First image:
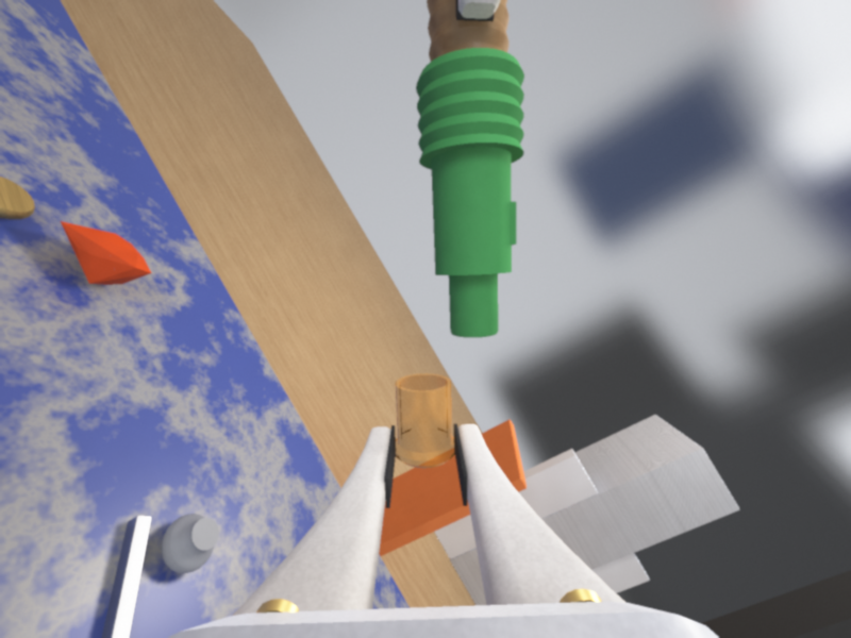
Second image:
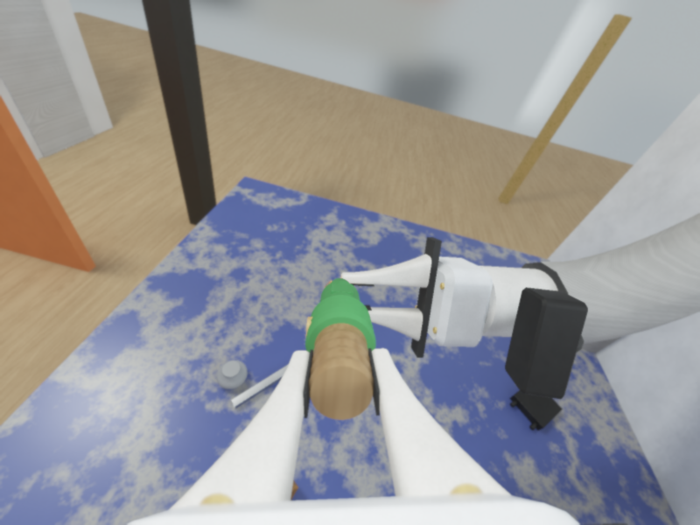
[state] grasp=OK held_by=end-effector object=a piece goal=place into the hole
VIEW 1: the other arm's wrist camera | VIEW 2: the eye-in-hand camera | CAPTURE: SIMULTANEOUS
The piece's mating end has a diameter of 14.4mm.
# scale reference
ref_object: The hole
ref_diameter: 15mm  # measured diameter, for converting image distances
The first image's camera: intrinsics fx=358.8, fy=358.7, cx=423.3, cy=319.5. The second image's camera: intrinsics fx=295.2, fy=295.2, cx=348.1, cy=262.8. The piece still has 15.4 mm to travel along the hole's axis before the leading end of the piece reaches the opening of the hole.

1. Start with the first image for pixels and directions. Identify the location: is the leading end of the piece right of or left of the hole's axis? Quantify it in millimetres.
15.9 mm right
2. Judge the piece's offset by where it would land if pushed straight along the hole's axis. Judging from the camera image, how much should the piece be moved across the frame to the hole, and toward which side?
15.9 mm toward the left
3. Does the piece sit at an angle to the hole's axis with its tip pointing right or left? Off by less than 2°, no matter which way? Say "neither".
neither
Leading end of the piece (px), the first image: (474, 332)
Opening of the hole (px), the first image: (423, 382)
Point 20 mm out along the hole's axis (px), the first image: (421, 318)
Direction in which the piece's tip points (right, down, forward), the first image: [0.04, 0.99, 0.16]
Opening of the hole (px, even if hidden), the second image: (336, 302)
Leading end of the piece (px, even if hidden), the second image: (339, 288)
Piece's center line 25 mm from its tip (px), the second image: (340, 303)
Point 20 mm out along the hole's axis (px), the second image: (336, 314)
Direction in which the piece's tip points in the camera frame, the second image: [-0.03, -0.25, 0.97]
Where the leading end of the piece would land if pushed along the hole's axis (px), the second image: (339, 281)
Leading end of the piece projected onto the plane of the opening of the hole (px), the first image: (474, 381)
